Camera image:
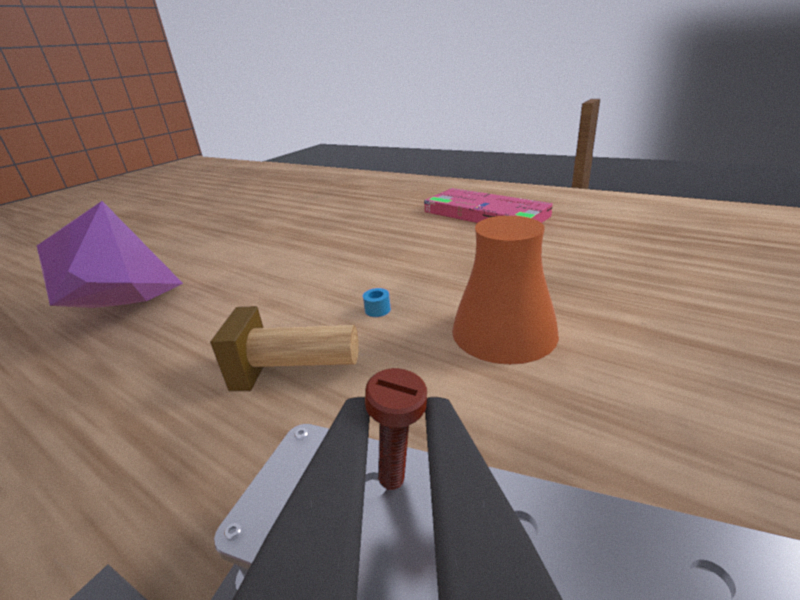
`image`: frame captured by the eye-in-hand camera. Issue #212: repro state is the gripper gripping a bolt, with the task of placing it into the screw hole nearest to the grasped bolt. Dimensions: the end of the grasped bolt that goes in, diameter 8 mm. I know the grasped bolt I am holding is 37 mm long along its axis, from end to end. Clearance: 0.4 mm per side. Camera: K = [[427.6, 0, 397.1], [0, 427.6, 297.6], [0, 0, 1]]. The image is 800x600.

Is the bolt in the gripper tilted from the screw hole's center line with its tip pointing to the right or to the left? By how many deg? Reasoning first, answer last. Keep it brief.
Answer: Tip at (391, 478)
30 mm back along its center line: (395, 407)
If it were straight, that would be at (380, 402)
The difference has a component of 13.5 px to the right
At about 3.94 px/mm, that's 13.5 / 3.94 = 3.4 mm
Its upper end leans asin(3.4 / 30) = 7° that way, so its tip points to the left
Answer: left, 7°
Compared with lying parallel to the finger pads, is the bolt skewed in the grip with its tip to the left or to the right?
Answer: left
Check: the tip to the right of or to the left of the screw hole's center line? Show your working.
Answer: Tip at (391, 478), screw hole at (372, 484)
Gap along the axis ≈ 1.9 mm
Pushed straight in, it lands at (391, 482)
Its miss has a component of 19.7 px to the right
Scale that way ≈ 3.43 px/mm
Offset = 19.7 / 3.43 = 5.7 mm
Answer: right
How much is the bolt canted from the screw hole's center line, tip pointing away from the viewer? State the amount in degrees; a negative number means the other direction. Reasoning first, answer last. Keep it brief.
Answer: If it were straight, the bolt would be seen about 37° from end-on
It's seen about 33° from end-on
Its upper end leans 37 - 33 = 4° toward the viewer, so its tip points away from the viewer
Answer: 4
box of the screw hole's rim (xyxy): [357, 472, 387, 498]
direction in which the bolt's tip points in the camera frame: [-0.04, 0.83, 0.56]
